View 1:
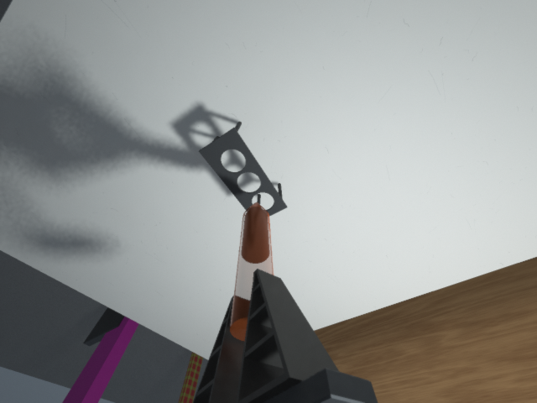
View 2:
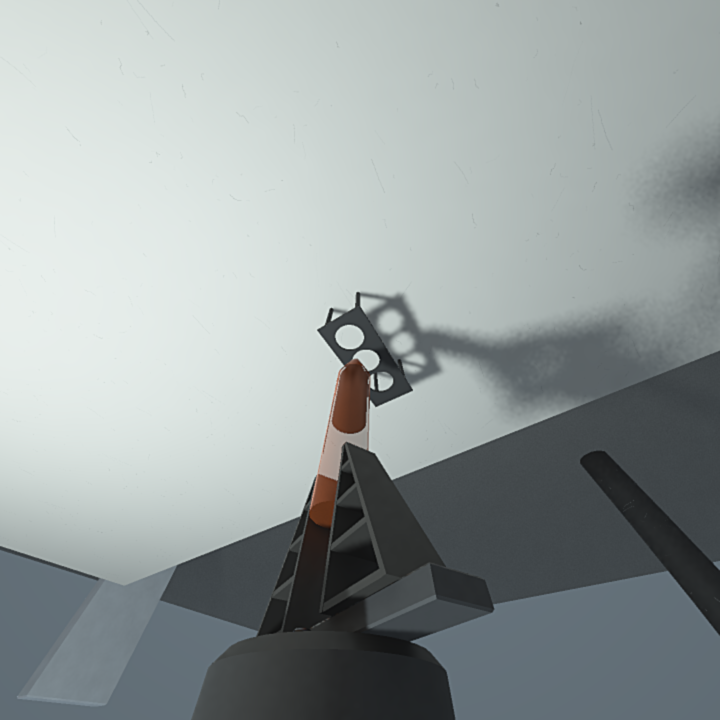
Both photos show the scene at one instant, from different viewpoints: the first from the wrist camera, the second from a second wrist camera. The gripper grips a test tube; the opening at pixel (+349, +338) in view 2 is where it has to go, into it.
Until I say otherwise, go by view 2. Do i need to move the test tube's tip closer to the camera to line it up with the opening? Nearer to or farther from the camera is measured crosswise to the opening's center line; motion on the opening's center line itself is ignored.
Yes
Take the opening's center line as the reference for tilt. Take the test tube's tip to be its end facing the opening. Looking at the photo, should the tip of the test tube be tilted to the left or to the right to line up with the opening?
To the left.
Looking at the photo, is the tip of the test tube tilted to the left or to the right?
To the right.
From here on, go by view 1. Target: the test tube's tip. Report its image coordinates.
[256, 204]
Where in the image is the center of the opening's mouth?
[262, 202]
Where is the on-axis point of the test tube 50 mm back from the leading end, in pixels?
[255, 235]
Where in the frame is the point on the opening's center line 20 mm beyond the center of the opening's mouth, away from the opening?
[262, 211]
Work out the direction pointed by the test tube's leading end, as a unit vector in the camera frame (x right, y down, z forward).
[-0.04, -0.52, 0.85]
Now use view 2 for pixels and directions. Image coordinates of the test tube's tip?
[355, 361]
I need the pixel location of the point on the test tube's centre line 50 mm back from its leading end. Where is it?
[351, 399]
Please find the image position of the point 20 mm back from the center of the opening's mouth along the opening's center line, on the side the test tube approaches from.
[348, 348]
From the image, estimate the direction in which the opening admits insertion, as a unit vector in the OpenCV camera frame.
[0.00, -0.53, 0.85]
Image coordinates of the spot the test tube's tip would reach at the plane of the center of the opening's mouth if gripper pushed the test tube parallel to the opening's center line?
[356, 348]
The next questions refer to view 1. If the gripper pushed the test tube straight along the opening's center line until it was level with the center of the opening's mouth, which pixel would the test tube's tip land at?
[257, 194]
